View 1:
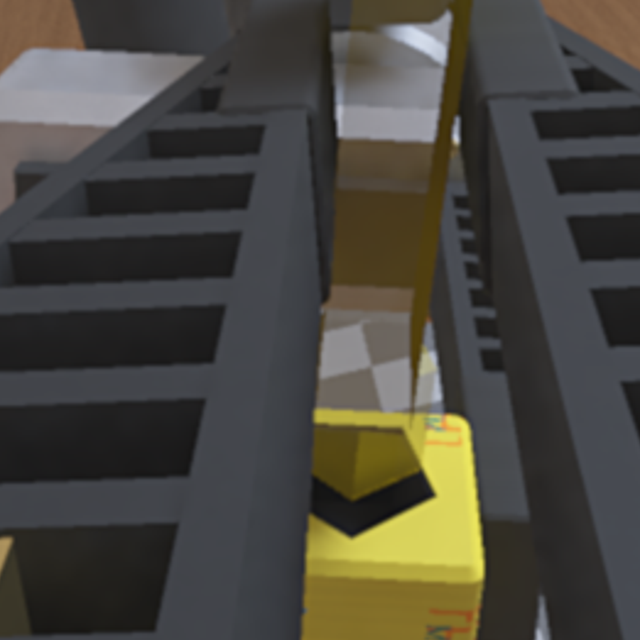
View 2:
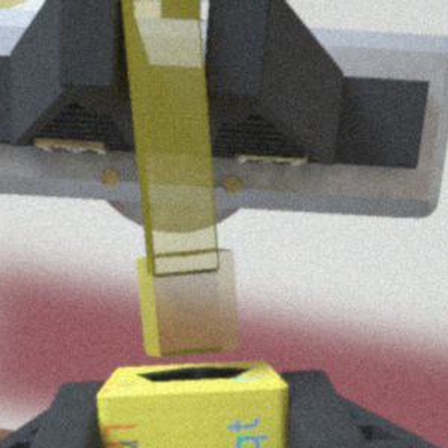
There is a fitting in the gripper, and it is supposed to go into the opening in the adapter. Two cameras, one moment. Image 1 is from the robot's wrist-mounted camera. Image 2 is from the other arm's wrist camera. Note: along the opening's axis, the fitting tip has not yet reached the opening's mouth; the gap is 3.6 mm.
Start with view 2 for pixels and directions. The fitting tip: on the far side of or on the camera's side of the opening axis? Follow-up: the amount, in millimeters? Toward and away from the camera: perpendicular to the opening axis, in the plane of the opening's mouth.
0.0 mm

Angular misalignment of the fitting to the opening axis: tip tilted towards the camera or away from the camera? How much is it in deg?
Towards, 2°

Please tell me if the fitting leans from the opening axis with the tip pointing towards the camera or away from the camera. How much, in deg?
Towards, 2°
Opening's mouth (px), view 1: (352, 472)
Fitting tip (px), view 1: (354, 449)
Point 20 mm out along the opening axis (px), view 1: (361, 336)
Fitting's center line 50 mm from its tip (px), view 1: (398, 73)
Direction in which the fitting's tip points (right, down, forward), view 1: [-0.08, 0.88, 0.47]
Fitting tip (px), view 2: (192, 351)
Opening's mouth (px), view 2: (193, 373)
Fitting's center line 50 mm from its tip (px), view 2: (163, 13)
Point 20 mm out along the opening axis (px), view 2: (187, 246)
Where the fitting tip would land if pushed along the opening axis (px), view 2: (193, 373)
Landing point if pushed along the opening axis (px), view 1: (352, 472)
